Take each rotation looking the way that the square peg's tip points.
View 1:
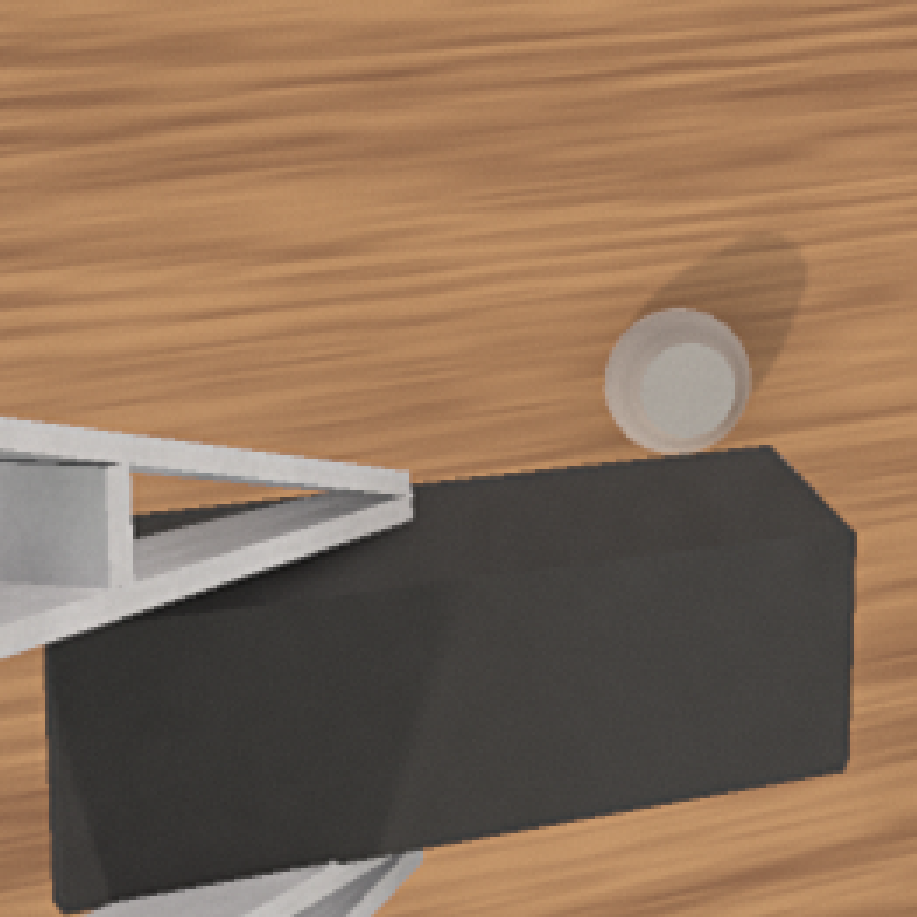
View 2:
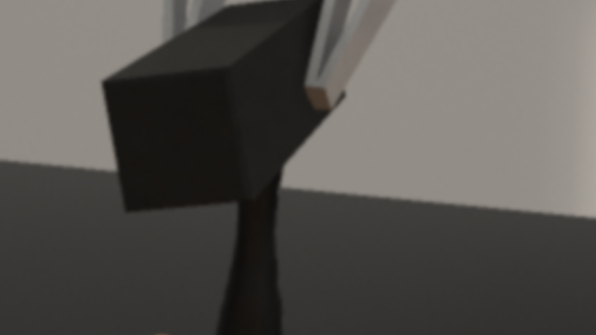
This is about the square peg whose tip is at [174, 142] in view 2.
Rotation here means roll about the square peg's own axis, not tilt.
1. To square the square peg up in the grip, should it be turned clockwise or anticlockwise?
Anticlockwise

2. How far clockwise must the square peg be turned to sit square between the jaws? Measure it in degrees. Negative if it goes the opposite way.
-11.0
